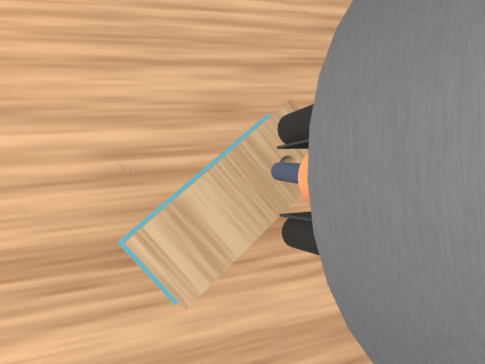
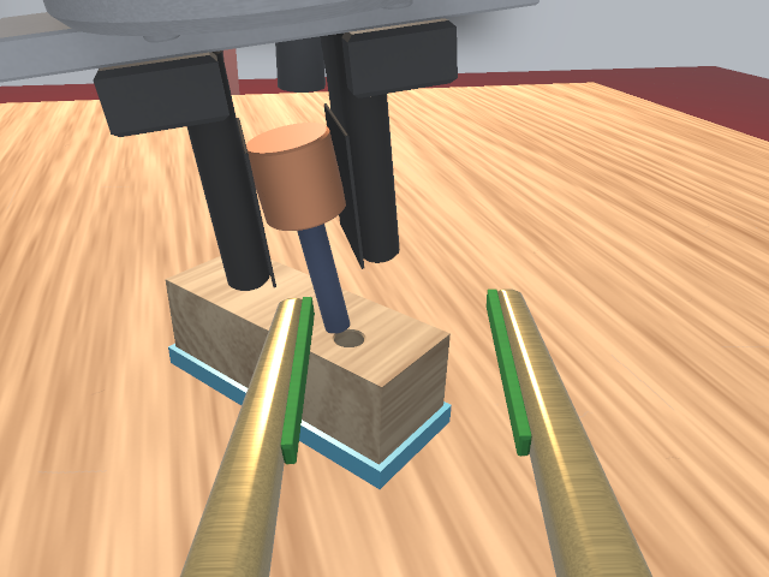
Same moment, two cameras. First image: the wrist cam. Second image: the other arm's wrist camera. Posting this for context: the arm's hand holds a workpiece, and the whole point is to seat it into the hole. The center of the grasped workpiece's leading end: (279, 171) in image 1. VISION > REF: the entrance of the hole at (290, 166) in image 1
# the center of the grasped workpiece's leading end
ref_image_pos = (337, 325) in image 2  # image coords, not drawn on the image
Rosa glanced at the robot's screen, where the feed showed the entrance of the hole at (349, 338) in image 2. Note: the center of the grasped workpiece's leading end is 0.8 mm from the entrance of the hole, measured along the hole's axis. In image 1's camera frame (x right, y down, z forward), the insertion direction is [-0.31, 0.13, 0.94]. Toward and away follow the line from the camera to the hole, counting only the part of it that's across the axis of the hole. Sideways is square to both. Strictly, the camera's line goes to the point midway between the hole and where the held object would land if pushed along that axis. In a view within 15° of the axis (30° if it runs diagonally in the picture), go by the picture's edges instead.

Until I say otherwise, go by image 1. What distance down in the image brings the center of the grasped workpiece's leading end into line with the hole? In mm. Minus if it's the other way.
-0.2

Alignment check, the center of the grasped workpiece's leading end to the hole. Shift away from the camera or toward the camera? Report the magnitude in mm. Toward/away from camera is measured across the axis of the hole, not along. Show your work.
Image 1: leading end at (279, 171), hole at (290, 166)
Image 2: leading end at (337, 325), hole at (349, 338)
Let g be the gap along the axis, d the offset away from image 1's camera, and s the offset downward in image 1
s ≈ 0.2 mm
In image 1 it looks -3.8 mm out along the axis: 0.47 g + 0.88 d = -3.8
In image 2 it looks 2.8 mm out along the axis: 0.83 g - 0.47 d - 0.29 s = 2.8
Solving: g = 0.8 mm, d = -4.7 mm
So: Away, 4.7 mm

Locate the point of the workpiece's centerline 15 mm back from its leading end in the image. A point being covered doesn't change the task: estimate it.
(300, 173)

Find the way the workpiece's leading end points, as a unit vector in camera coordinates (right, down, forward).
[-0.32, -0.08, 0.95]

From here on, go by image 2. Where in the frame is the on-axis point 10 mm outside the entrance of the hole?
(349, 300)

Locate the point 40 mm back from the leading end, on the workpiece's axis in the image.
(293, 165)

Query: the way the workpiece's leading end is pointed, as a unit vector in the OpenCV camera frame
[0.18, 0.84, 0.52]

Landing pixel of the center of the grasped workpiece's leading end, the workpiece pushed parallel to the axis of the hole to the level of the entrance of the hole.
(337, 328)

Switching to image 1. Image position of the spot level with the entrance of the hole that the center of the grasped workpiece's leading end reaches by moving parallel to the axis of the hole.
(278, 171)
